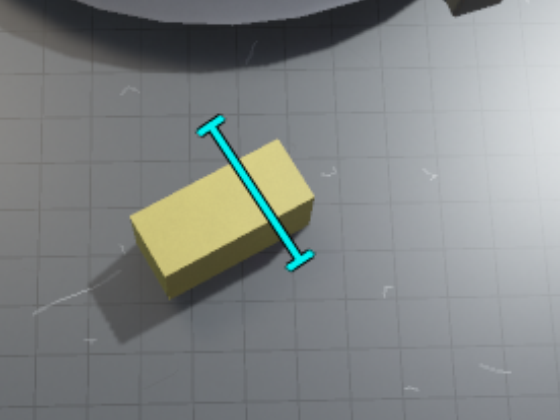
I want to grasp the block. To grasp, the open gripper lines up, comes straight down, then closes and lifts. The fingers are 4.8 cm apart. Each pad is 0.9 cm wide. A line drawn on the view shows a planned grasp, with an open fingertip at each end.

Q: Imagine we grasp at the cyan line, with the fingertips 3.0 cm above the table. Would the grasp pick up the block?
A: No.
